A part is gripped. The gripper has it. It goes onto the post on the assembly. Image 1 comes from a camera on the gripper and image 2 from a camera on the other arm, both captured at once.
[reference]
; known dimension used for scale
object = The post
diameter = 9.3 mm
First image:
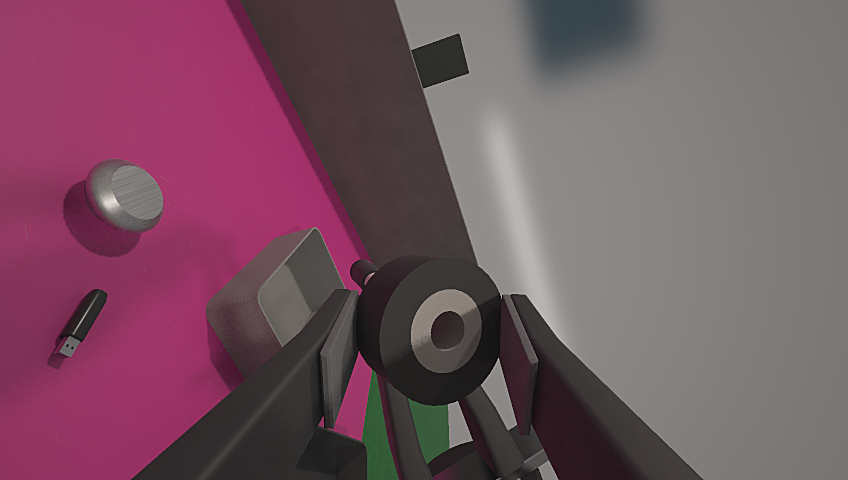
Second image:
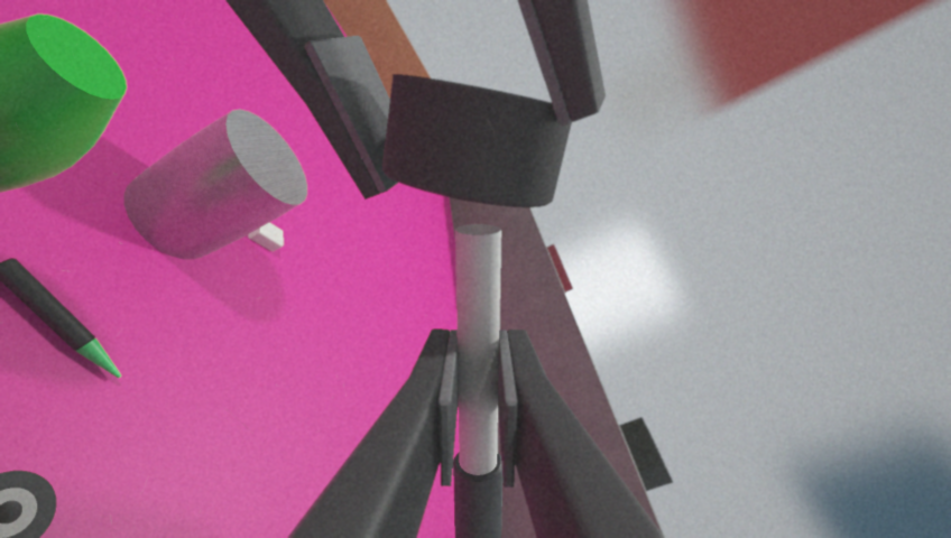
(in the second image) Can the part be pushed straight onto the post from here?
Not yet. Swing the part's rear end 10° left, pivoting on its leading end. Move the part 2.0 mm right and 4.1 mm closer to the camera. Then slide it straight on.
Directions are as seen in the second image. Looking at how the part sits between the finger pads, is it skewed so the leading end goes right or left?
Left
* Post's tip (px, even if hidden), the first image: [415, 318]
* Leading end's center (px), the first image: [413, 317]
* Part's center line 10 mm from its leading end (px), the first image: [431, 324]
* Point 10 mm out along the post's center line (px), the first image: [426, 328]
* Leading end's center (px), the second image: [468, 186]
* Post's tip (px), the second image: [478, 229]
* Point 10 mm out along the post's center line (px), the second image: [478, 179]
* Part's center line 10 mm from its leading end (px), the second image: [477, 136]
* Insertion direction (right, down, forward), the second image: [0.00, 0.94, 0.33]
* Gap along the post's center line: 8.2 mm
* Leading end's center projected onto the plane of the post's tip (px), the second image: [468, 224]
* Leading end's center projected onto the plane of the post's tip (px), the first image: [405, 310]
